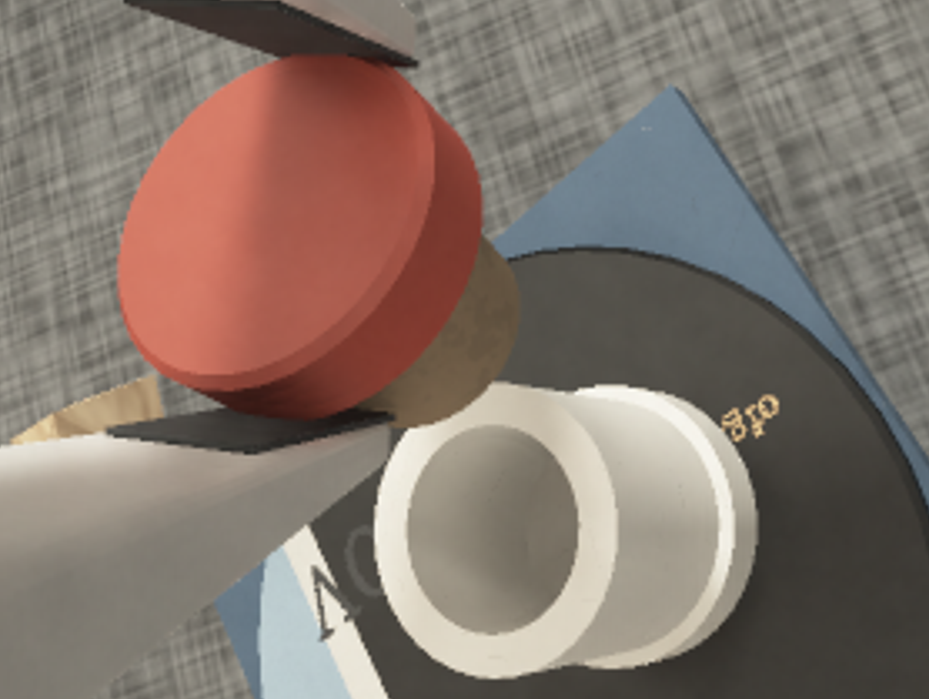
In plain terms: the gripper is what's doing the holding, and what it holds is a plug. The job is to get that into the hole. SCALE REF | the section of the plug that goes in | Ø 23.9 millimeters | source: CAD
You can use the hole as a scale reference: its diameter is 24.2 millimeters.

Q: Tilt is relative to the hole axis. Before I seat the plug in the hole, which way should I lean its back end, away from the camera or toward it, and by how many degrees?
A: Away from the camera, by 3.0 degrees.
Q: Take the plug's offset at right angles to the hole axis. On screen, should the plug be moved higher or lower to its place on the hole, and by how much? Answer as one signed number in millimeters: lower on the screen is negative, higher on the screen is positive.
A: -21 mm
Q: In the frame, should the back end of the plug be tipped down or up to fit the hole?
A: down
